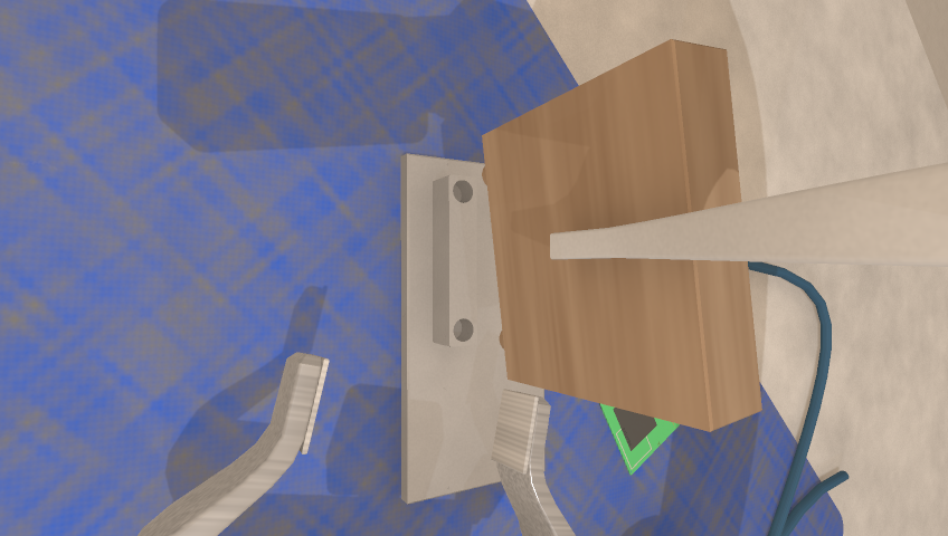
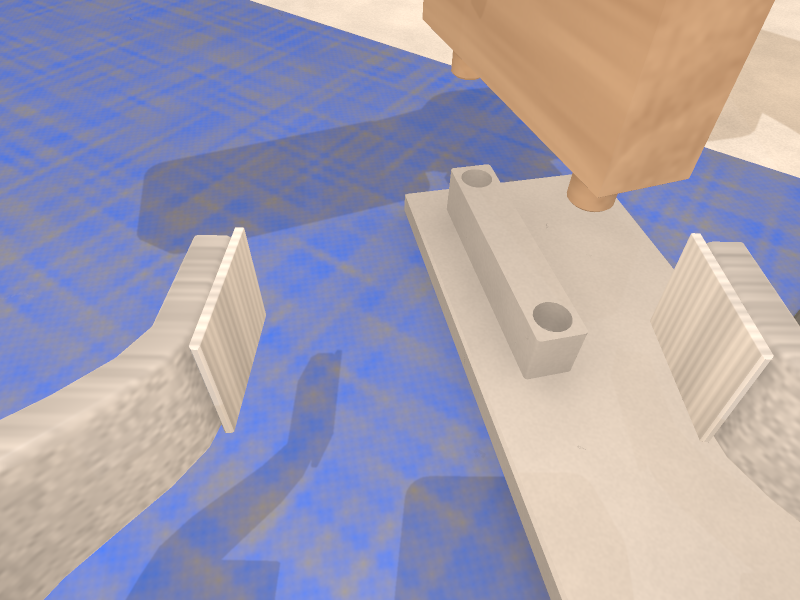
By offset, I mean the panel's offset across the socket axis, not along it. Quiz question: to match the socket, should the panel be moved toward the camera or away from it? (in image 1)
Away from it
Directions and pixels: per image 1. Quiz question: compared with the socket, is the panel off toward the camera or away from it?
Toward it
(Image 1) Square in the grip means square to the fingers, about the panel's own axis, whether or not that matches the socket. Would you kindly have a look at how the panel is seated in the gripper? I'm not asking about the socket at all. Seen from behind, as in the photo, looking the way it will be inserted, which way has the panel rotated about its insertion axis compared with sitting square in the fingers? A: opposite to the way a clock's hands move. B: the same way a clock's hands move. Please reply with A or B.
A
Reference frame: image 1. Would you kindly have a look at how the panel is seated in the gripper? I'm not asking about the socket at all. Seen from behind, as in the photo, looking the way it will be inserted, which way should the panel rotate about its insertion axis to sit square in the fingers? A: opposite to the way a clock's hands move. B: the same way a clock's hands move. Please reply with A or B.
B
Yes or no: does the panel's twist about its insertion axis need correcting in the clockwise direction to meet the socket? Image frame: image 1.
Yes
